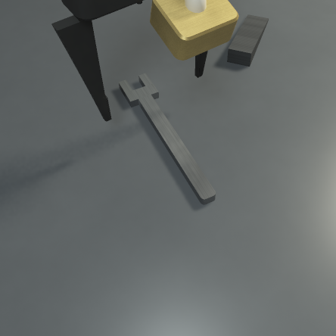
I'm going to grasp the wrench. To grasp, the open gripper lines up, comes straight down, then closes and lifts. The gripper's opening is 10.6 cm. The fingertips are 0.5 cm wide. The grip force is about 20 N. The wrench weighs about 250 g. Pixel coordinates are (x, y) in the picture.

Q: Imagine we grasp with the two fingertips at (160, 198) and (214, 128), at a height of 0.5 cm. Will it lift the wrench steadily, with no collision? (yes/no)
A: no
